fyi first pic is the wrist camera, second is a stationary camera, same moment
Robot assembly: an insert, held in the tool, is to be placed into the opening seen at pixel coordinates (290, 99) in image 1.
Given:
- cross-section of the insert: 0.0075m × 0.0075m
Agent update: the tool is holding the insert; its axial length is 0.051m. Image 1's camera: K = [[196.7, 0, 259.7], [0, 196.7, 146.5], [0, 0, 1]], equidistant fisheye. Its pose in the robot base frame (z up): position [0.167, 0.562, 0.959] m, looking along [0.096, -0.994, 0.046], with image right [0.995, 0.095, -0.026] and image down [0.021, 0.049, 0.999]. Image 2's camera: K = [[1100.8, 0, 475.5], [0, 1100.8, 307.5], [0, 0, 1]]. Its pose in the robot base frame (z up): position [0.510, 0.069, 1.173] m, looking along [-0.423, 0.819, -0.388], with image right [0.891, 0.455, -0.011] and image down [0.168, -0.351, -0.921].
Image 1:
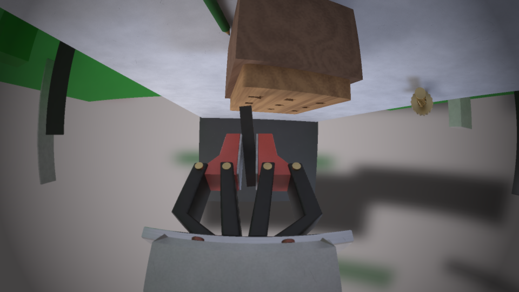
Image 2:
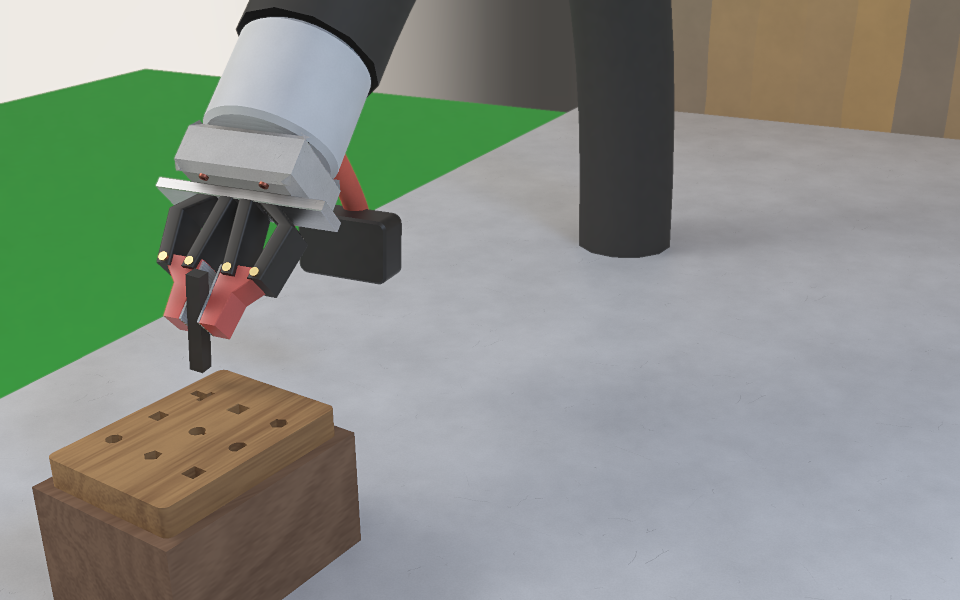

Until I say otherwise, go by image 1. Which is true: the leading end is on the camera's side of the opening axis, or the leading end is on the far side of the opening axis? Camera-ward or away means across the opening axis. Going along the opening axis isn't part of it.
Camera's side
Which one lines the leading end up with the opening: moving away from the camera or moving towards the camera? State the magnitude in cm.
1.73 cm away
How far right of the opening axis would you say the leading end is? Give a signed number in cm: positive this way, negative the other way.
-3.02
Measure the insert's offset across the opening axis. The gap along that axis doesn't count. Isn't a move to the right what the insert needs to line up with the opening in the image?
Yes
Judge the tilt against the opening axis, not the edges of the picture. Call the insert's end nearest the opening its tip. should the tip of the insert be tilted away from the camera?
yes
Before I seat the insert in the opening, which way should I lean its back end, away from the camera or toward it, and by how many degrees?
Toward the camera, by 3 degrees.
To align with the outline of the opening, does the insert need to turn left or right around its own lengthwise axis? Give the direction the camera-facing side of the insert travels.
Right
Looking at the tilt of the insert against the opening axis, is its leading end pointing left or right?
Left
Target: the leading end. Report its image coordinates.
(245, 106)
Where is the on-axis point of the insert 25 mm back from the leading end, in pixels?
(249, 145)
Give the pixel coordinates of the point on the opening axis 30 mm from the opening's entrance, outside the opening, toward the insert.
(289, 140)
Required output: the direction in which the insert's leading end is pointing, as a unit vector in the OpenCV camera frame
[-0.09, -0.99, -0.09]
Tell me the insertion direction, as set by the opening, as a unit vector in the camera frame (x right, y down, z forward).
[0.03, -1.00, -0.05]
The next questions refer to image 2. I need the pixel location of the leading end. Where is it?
(200, 368)
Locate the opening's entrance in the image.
(238, 408)
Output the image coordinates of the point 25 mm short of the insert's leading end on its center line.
(198, 322)
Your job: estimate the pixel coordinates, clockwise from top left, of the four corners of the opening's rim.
(226, 409), (238, 403), (250, 407), (238, 414)
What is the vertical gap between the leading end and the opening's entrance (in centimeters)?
0.86
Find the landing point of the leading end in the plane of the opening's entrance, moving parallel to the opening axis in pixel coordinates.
(202, 383)
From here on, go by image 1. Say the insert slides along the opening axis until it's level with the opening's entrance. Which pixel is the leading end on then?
(246, 93)
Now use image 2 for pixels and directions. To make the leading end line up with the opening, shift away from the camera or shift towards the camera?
Towards
